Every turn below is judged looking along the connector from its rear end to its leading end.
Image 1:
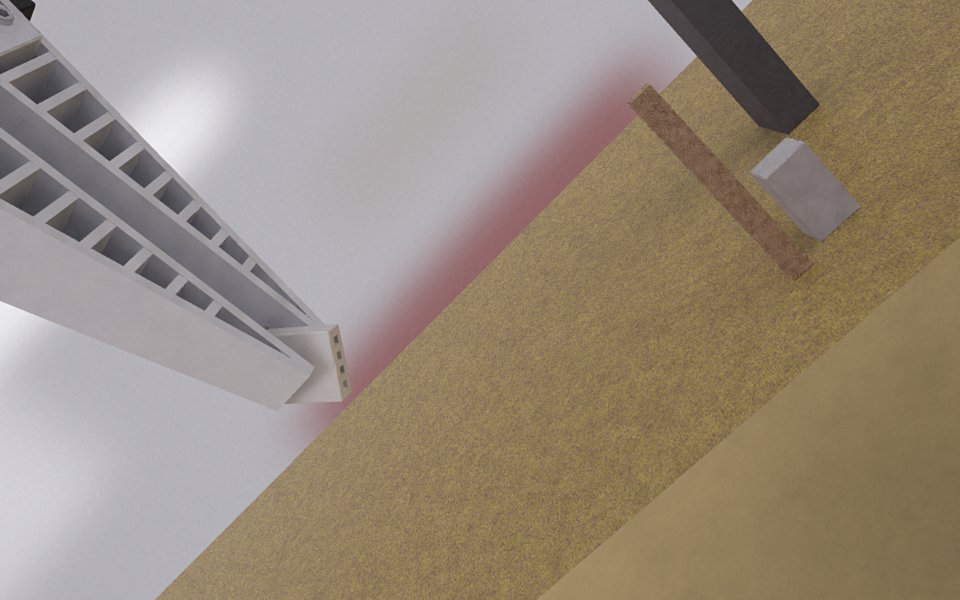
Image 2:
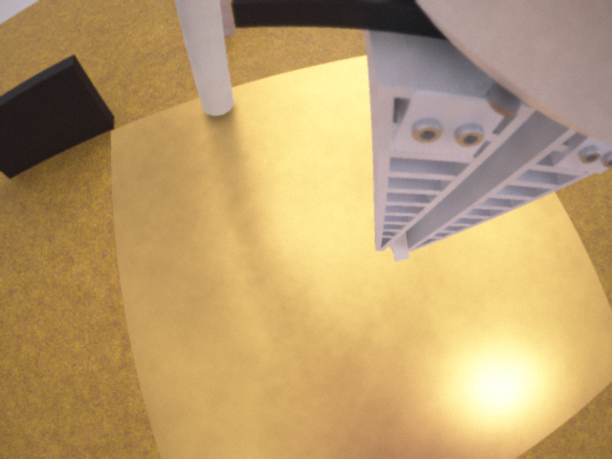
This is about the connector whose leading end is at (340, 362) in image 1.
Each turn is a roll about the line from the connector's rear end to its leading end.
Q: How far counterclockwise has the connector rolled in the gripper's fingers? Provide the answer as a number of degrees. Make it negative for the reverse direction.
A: 18
